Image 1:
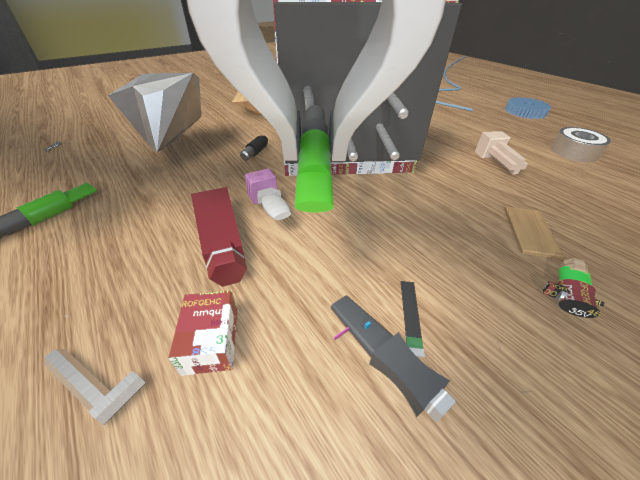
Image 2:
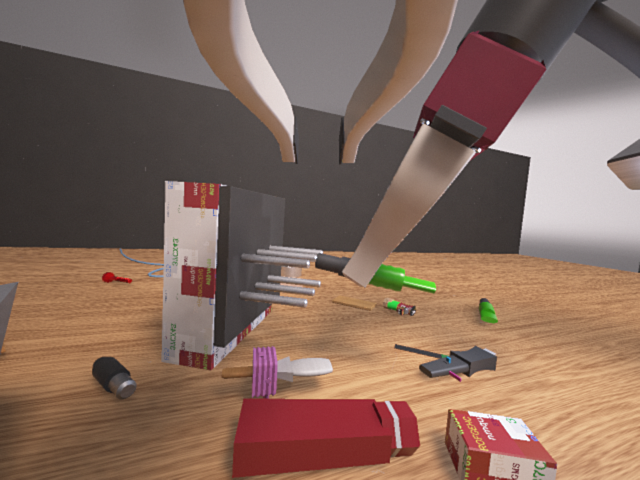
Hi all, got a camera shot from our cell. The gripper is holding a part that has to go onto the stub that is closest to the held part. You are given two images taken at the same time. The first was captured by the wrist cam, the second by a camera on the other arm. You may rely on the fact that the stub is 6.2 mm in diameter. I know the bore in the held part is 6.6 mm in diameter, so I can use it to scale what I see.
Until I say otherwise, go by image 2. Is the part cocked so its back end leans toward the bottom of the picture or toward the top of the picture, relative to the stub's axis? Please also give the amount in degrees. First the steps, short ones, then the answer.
Leading end at [317, 260]
50 mm back along its center line: [388, 277]
If it were straight, that would be at [390, 267]
The difference has a component of 10.0 px toward the bottom of the picture
At about 1.5 px/mm, that's 10.0 / 1.5 = 6.7 mm
Its back end leans asin(6.7 / 50) = 8° that way, so its leading end points toward the top of the picture
=> Down, 8°

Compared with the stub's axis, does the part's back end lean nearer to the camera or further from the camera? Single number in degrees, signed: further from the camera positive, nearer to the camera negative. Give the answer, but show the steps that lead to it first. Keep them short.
If it were straight, the part would be seen about 80° from end-on
It's seen about 78° from end-on
Its back end leans 80 - 78 = 2° nearer to the camera, so its leading end points further from the camera
=> -2

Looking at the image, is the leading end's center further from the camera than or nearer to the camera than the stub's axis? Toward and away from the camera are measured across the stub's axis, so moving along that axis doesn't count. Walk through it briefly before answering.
Image 2: leading end at [317, 260], stub at [309, 264]
Image 1: leading end at [315, 114], stub at [311, 116]
Let g be the gap along the axis, d the offset away from image 2's camera, and s the offset downward in image 2
s ≈ -3.3 mm
In image 2 it looks 5.2 mm out along the axis: 0.98 g + 0.19 d = 5.2
In image 1 it looks 2.3 mm across the axis (right is positive): 0.95 d - 0.31 s = 2.3
Solving: g = 5.0 mm, d = 1.3 mm
=> Further

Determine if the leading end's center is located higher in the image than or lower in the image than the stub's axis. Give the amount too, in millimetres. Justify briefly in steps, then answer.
Leading end at [317, 260], stub at [309, 264]
Gap along the axis ≈ 5.1 mm
Pushed straight on, it lands at [310, 259]
Its miss has a component of 4.8 px toward the top of the picture
Scale that way ≈ 1.43 px/mm
Offset = 4.8 / 1.43 = 3.4 mm
=> Higher, 3.4 mm
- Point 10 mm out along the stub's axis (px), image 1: [312, 122]
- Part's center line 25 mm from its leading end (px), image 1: [314, 137]
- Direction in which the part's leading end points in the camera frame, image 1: [0.00, -0.77, 0.64]
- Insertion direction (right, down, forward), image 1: [-0.06, -0.68, 0.73]
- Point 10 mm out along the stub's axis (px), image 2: [323, 265]
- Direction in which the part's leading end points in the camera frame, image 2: [-0.95, -0.21, 0.22]
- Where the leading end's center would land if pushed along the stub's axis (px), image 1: [314, 110]

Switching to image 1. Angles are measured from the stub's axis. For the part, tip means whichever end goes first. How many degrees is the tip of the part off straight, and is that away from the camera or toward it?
6°, toward the camera

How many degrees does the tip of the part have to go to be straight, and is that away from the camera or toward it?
6°, away from the camera
